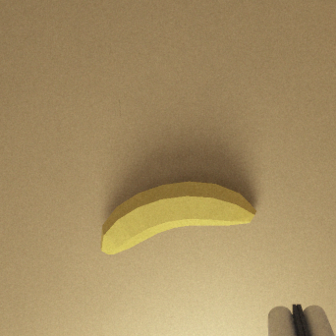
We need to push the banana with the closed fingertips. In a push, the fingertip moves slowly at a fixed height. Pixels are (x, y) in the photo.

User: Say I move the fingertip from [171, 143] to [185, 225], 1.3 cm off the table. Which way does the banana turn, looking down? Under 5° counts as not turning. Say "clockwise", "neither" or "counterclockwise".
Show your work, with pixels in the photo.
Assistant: In the photo, it goes mostly down.
The center of mass is at [170, 213].
The push's line passes right of the center of mass.
Pushing down, right of the center of mass, turns it clockwise.
Answer: clockwise
